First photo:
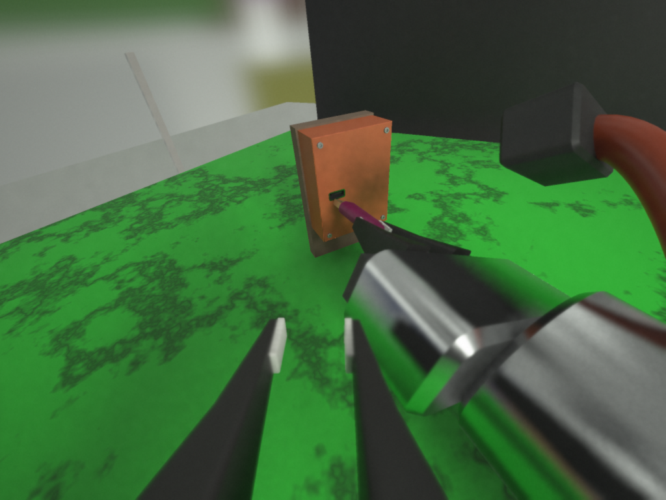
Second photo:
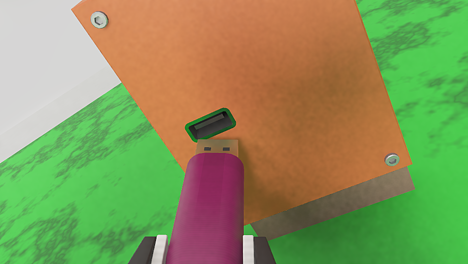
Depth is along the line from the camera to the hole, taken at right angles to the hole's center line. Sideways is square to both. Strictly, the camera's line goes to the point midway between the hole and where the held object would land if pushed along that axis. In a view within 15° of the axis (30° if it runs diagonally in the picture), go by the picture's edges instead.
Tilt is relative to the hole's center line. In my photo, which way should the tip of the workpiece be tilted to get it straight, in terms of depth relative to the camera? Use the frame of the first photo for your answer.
Toward the camera

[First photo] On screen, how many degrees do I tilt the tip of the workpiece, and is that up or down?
2°, up

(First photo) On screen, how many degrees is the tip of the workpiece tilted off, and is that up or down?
2°, down

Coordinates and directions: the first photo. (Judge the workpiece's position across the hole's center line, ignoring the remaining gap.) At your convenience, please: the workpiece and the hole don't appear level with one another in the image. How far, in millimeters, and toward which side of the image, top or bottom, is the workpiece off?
Toward the bottom, 3 mm

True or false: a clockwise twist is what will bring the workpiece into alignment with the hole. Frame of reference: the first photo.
False

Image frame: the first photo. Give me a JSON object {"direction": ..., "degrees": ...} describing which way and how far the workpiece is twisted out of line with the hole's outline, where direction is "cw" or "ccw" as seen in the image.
{"direction": "cw", "degrees": 26}

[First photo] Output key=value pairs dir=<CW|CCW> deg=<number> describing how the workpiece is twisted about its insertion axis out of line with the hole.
dir=CW deg=26

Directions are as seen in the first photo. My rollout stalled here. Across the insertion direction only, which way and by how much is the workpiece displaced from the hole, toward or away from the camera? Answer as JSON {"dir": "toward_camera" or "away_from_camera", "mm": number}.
{"dir": "away_from_camera", "mm": 4}

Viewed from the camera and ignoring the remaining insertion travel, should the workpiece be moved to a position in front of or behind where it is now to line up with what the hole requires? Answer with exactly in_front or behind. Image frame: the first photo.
in_front
